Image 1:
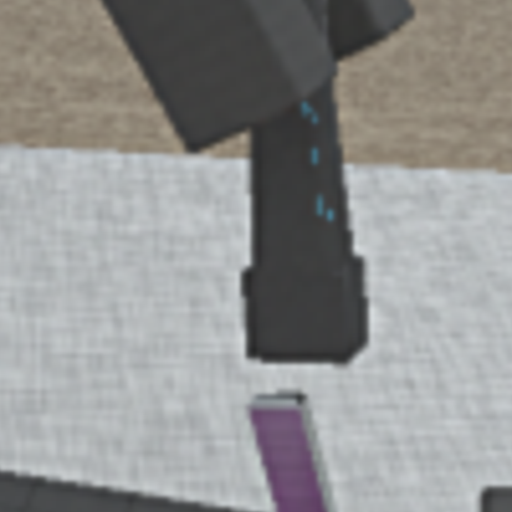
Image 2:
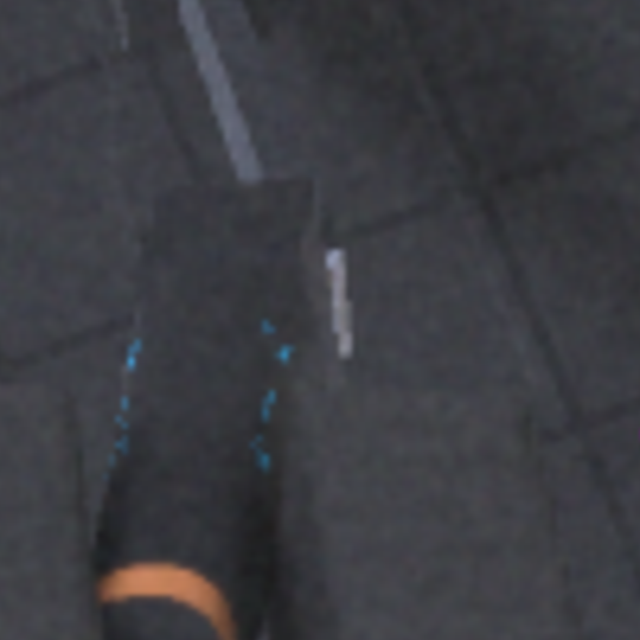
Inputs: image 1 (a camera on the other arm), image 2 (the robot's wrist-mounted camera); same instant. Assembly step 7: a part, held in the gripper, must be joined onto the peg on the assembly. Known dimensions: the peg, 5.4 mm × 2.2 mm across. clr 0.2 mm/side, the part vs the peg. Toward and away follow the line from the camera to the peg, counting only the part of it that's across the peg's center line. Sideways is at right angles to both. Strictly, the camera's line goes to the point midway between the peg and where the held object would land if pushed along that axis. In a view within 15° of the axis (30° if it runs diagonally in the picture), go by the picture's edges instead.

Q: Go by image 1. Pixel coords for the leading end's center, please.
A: (309, 353)

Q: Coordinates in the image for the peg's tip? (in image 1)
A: (275, 395)

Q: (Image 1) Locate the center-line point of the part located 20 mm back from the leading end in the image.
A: (294, 141)

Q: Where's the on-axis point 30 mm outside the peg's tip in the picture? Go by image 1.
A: (193, 91)

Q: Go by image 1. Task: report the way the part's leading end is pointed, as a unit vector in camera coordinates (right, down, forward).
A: [0.06, 0.97, 0.24]

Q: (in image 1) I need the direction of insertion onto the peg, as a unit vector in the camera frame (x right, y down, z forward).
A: [0.22, 0.89, 0.41]

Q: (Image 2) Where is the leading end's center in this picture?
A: (250, 288)

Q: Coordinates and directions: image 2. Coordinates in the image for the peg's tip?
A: (325, 312)

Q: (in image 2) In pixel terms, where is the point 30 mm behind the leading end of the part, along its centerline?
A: (174, 597)

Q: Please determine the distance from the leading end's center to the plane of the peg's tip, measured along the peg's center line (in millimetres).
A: 2 mm

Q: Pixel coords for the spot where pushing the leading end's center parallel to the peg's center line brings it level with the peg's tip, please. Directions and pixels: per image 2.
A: (242, 264)

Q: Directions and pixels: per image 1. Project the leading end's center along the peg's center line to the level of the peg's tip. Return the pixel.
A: (314, 376)

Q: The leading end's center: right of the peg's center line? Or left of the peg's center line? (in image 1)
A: Right

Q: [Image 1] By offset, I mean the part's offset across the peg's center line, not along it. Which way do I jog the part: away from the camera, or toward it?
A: toward

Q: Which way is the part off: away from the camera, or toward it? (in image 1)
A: away

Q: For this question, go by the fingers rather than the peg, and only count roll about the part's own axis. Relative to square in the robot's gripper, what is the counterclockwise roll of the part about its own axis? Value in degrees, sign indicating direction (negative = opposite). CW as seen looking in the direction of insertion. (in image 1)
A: +10

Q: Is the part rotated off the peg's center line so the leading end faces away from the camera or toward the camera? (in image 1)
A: Toward

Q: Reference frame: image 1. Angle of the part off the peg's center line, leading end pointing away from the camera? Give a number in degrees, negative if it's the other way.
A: -10

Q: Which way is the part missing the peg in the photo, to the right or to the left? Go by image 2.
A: It's missing it to the left.
